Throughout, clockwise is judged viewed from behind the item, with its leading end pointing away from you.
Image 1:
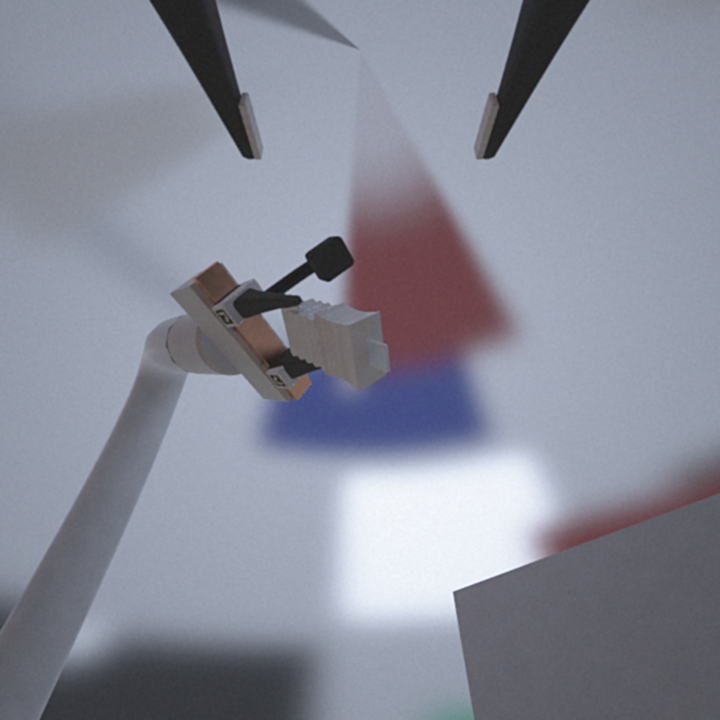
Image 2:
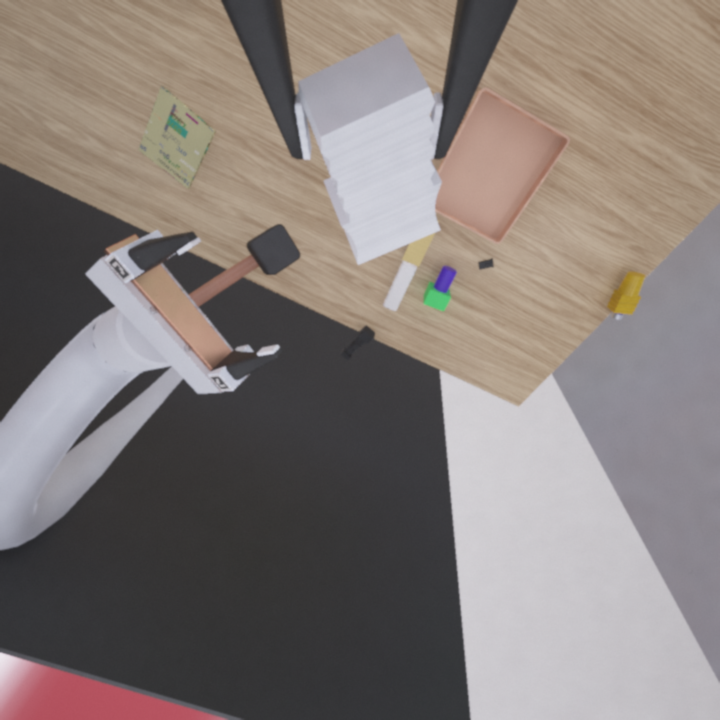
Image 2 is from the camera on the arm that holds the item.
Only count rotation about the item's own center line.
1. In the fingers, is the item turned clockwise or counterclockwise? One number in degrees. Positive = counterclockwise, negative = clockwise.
+20

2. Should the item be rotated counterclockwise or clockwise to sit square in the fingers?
Clockwise

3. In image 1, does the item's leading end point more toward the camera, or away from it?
Toward
